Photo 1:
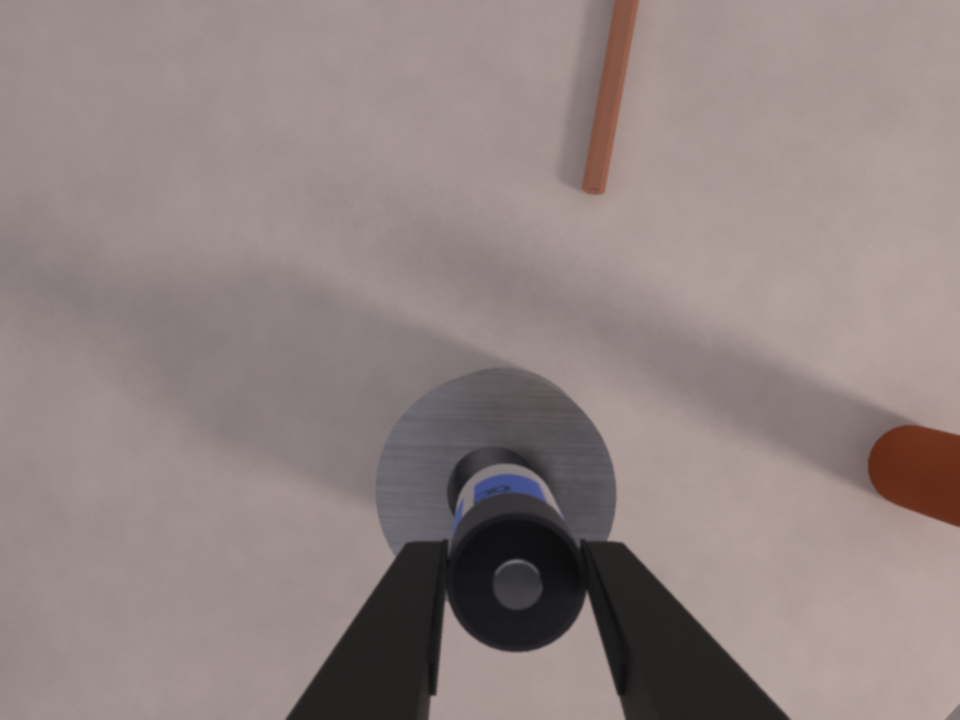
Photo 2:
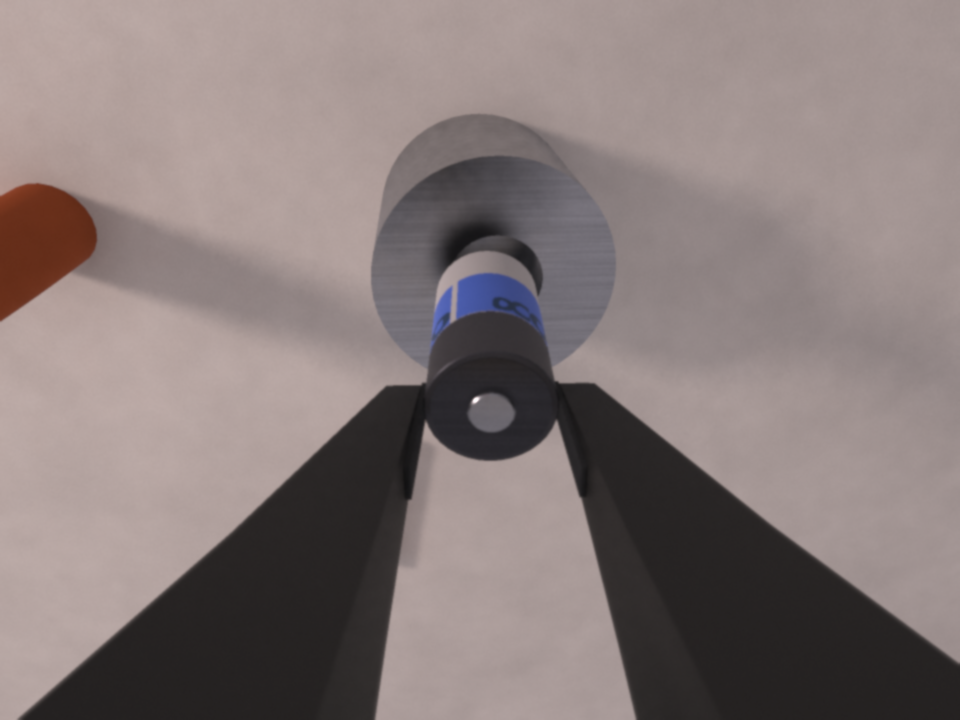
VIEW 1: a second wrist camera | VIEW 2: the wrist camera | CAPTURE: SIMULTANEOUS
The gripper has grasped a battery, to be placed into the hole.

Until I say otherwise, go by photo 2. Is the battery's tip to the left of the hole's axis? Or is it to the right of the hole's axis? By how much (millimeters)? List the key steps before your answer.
Tip at [486, 297], hole at [495, 281]
Gap along the axis ≈ 14.4 mm
Pushed straight in, it lands at [481, 275]
Its miss has a component of 12.6 px to the left
Scale that way ≈ 3.56 px/mm
Offset = 12.6 / 3.56 = 3.5 mm
Final answer: Left, 3.5 mm
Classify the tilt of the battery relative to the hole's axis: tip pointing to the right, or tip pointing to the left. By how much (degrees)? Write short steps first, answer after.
Tip at [486, 297]
50 mm back along its center line: [491, 410]
If it were straight, that would be at [511, 409]
The difference has a component of 19.4 px to the left
At about 5.21 px/mm, that's 19.4 / 5.21 = 3.7 mm
Its rear end leans asin(3.7 / 50) = 4° that way, so its tip points to the right
Final answer: Right, 4 deg
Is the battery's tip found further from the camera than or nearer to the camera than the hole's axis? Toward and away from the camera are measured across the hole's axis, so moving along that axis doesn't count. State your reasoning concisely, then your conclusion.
Photo 2: tip at [486, 297], hole at [495, 281]
Photo 1: tip at [505, 512], hole at [493, 493]
Let g be the gap along the axis, d the offset away from photo 2's camera, and s the offset to the right in photo 2
s ≈ -3.5 mm
In photo 2 it looks 3.5 mm out along the axis: 0.42 g + 0.91 d + 0.02 s = 3.5
In photo 1 it looks 4.1 mm out along the axis: 0.23 g - 0.87 d + 0.43 s = 4.1
Solving: g = 14.3 mm, d = -2.7 mm
Final answer: Nearer
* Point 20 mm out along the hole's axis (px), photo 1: [488, 510]
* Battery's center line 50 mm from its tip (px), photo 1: [516, 583]
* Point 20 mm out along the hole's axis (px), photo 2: [504, 313]
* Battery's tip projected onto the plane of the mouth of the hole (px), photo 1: [507, 499]
